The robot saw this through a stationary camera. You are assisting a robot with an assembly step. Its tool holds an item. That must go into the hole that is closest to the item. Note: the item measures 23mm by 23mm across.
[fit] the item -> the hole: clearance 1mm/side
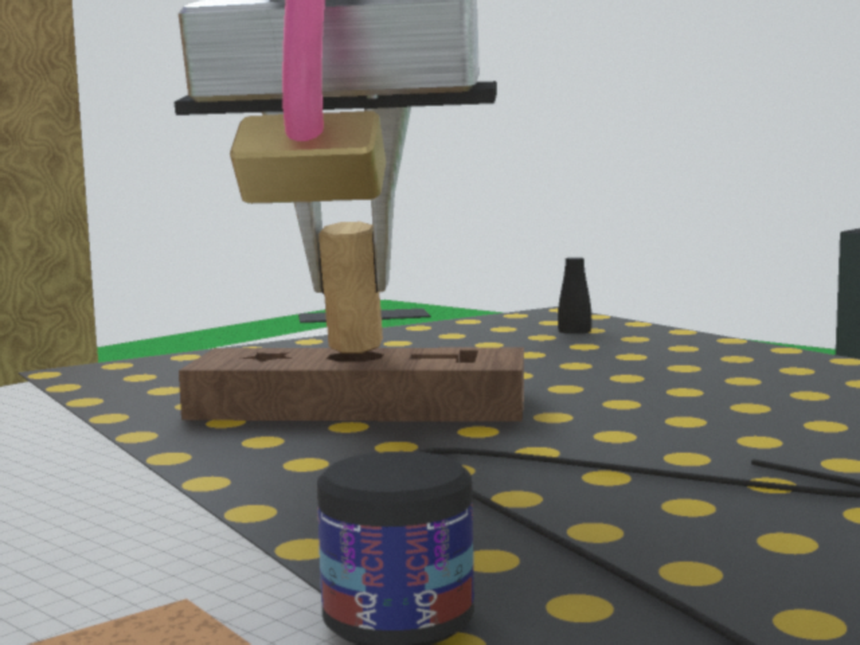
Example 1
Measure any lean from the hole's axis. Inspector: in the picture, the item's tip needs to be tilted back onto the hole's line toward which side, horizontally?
Left

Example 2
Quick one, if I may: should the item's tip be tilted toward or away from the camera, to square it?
Toward

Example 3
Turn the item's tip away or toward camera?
toward
